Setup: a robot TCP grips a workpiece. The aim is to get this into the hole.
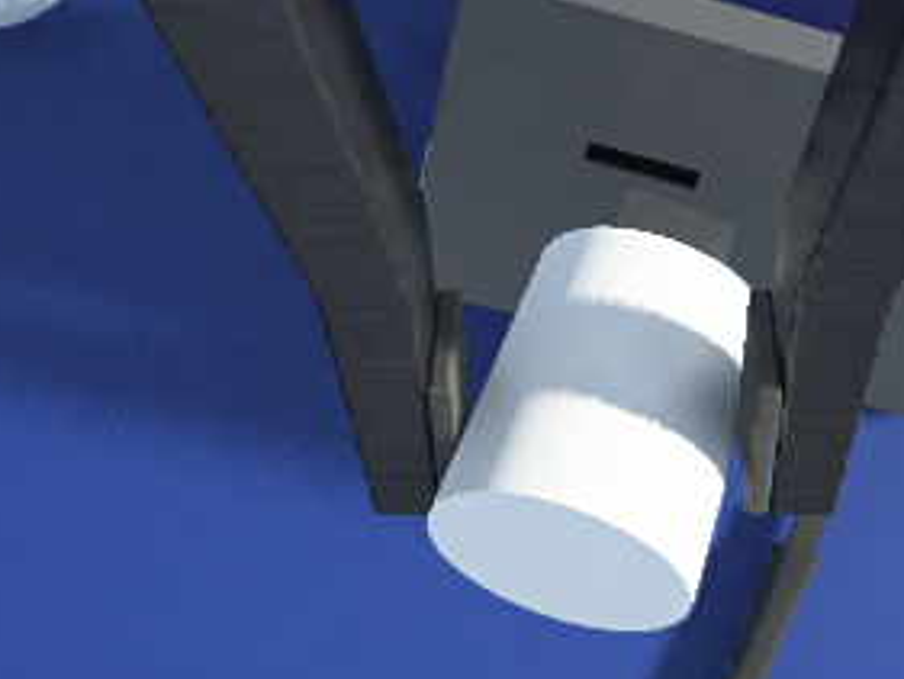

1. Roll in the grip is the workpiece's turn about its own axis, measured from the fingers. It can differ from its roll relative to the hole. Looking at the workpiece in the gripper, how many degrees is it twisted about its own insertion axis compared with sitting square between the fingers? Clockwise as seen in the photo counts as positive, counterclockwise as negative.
14°

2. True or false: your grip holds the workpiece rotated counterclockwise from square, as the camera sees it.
False

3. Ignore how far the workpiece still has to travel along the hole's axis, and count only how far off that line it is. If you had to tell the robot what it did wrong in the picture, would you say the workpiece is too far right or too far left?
I'd say it's too far right.

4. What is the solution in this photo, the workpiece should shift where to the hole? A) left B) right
A

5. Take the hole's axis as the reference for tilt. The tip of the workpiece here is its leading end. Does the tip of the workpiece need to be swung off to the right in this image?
No.

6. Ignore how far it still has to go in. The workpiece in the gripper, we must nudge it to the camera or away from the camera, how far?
To the camera, 0.7 mm.
